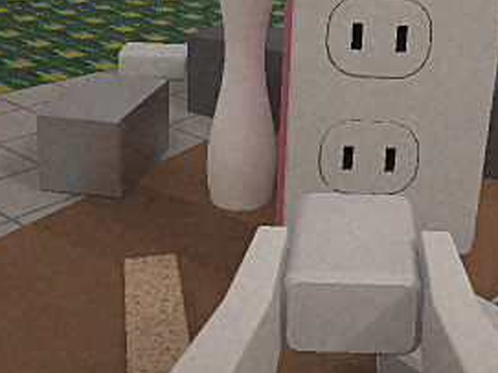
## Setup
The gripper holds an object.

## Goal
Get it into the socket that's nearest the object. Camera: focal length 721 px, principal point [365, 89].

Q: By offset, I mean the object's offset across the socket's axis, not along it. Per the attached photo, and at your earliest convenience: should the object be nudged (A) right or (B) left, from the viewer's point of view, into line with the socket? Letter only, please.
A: A
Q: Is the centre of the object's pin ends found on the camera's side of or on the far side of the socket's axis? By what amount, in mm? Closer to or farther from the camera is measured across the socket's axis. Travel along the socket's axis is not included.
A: 1.9 mm to the camera's side
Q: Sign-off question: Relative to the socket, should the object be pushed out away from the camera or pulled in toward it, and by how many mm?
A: Out away from the camera, 1.9 mm
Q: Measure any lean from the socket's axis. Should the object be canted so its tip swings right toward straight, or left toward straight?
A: Left
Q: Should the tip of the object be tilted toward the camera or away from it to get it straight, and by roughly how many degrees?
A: Toward the camera, 3.1°
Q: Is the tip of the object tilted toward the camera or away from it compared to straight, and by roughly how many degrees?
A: Away from the camera, 3.1°
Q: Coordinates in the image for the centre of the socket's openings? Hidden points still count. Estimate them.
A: [369, 158]
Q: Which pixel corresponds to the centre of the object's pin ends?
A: [355, 195]
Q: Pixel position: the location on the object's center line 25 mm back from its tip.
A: [353, 240]
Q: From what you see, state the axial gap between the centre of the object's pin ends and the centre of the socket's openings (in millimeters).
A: 26.4
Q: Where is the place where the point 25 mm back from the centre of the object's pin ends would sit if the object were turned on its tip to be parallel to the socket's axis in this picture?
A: [361, 244]
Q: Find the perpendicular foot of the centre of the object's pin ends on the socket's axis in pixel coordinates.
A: [376, 198]
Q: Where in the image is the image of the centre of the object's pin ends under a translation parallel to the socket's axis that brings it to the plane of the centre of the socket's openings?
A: [350, 156]
